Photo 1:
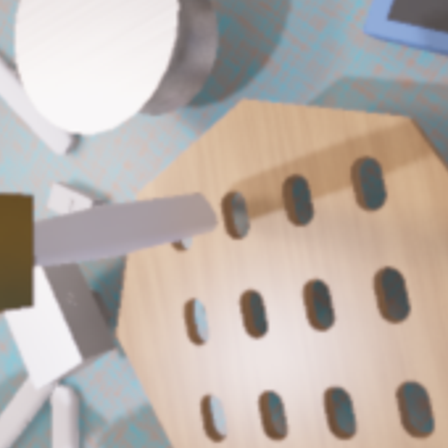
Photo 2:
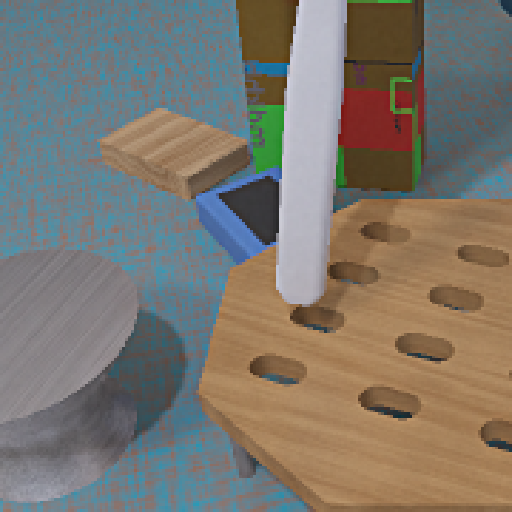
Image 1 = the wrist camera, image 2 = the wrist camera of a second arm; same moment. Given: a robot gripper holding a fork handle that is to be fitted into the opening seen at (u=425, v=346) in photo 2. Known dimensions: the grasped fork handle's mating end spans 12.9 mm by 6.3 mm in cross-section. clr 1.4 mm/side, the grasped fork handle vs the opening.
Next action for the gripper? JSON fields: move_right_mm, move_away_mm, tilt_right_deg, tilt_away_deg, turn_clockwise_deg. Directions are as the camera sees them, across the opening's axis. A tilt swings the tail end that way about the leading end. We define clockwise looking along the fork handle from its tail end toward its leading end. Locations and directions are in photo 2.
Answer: {"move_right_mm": 31.2, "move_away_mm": -12.1, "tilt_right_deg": -8, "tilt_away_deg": -4, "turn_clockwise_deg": 19}
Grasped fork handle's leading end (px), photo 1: (208, 211)
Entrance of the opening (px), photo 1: (253, 314)
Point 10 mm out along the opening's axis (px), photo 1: (237, 318)
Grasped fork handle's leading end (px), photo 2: (299, 300)
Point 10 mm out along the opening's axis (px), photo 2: (424, 316)
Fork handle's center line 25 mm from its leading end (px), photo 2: (305, 215)
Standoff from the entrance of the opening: 0.8 cm
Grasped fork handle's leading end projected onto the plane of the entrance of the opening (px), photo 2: (302, 325)
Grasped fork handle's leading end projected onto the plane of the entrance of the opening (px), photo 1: (222, 211)

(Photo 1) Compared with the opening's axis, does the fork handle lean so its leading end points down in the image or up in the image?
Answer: Up

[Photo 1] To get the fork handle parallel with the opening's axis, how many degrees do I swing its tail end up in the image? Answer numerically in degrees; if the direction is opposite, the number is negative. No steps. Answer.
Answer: 5
